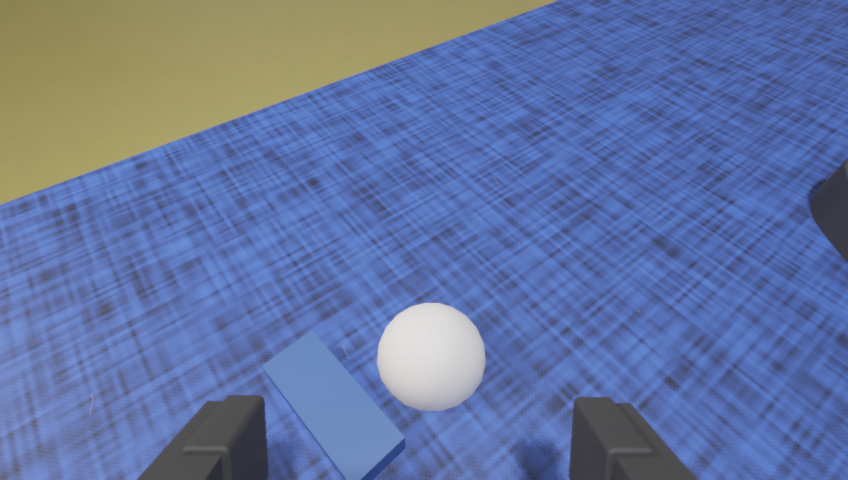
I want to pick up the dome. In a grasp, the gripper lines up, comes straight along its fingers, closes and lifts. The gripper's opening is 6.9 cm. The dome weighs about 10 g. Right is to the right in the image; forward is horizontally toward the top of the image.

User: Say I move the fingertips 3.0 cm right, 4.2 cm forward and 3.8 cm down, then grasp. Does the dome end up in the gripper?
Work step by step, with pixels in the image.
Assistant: Open fingertips: (406, 347) and (603, 348)
Their height above the table: 1.3 cm
Way in: a finger hits the dome at (404, 379).
Answer: No.

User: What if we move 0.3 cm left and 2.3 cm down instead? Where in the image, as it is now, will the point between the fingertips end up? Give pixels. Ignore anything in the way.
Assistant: (409, 465)

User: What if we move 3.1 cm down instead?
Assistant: (419, 472)
